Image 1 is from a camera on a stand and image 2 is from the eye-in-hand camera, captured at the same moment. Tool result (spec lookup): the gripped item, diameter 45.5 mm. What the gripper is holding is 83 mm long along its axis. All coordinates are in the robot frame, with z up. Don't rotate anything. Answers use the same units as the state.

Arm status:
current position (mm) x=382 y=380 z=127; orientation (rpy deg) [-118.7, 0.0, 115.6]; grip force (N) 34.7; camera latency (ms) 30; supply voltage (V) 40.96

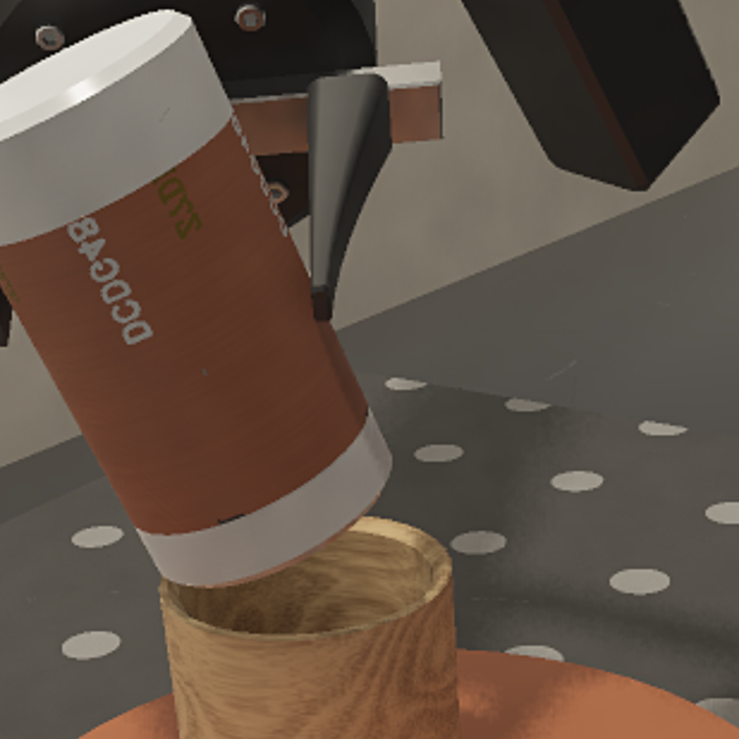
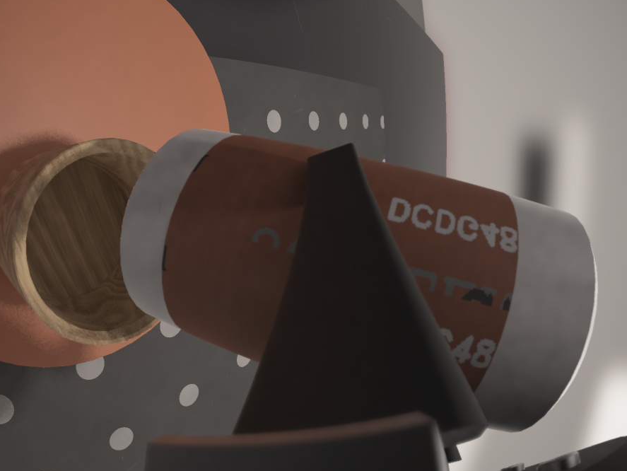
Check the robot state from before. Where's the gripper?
x=382 y=380 z=127

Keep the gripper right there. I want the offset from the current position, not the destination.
x=0 y=0 z=0
